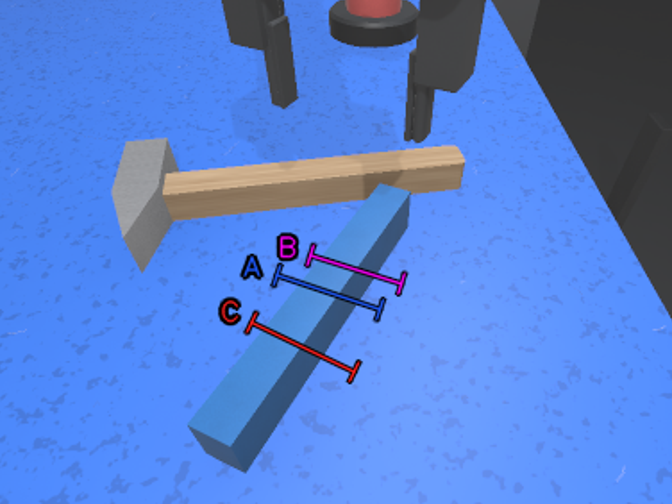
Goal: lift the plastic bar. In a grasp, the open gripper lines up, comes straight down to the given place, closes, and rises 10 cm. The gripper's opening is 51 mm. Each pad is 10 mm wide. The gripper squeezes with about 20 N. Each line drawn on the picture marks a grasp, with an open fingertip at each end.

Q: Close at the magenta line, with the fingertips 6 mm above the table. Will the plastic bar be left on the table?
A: No
